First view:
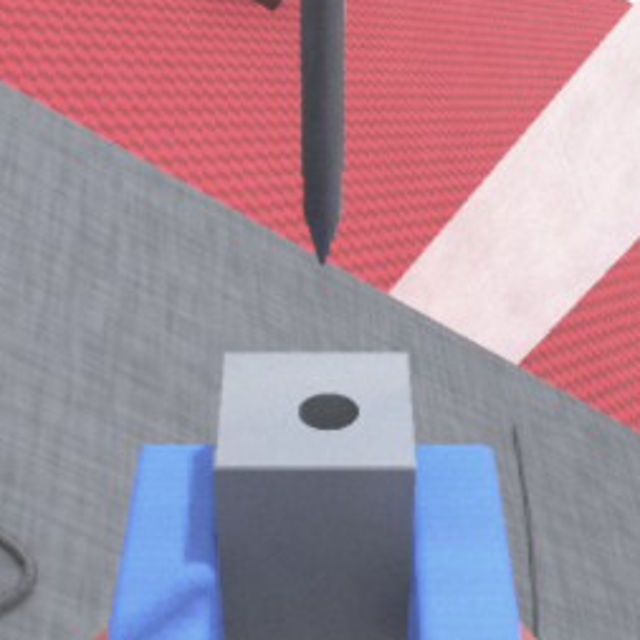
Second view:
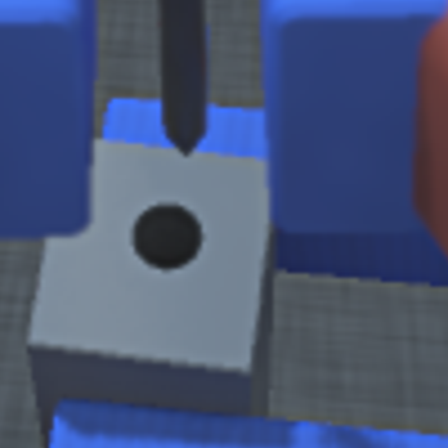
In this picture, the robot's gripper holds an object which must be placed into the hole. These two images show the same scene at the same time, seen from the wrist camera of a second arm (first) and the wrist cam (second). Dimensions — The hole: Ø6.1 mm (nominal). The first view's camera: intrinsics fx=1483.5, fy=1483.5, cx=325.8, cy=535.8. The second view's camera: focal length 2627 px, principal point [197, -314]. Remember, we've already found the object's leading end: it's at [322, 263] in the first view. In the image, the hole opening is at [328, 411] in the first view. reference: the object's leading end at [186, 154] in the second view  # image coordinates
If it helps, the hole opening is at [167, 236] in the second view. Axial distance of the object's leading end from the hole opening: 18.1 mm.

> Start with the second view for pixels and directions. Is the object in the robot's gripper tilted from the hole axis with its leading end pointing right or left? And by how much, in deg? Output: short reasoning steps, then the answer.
Leading end at [186, 154]
20 mm back along its center line: [182, 38]
If it were straight, that would be at [182, 38]
The difference has a component of 0.0 px right
At about 13.7 px/mm, that's 0.0 / 13.7 = 0.0 mm
Its rear end leans asin(0.0 / 20) = 0° that way
Final answer: 0°
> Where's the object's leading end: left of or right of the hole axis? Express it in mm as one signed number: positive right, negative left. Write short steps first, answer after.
Leading end at [186, 154], hole at [167, 236]
Gap along the axis ≈ 18.1 mm
Pushed straight in, it lands at [188, 245]
Its miss has a component of 21.1 px right
Scale that way ≈ 11.77 px/mm
Offset = 21.1 / 11.77 = 1.8 mm
Final answer: +1.8
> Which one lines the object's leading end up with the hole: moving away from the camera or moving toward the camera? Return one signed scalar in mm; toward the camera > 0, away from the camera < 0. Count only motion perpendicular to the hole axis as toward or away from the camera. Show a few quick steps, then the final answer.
The second view: leading end at [186, 154], hole at [167, 236]
The first view: leading end at [322, 263], hole at [328, 411]
Let g be the gap along the axis, d the offset away from the second view's camera, and s the offset to the right in the second view
s ≈ 1.8 mm
In the second view it looks 6.3 mm out along the axis: 0.39 g + 0.92 d - 0.01 s = 6.3
In the first view it looks 13.2 mm out along the axis: 0.79 g + 0.11 d - 0.6 s = 13.2
Solving: g = 18.2 mm, d = -0.8 mm
Final answer: -0.8
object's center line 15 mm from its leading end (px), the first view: [322, 106]
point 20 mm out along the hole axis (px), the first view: [328, 233]
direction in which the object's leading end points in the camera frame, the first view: [0.00, 0.74, 0.67]
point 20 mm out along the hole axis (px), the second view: [162, 135]
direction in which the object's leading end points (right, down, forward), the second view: [0.01, 0.57, 0.82]
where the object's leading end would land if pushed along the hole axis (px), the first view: [322, 423]
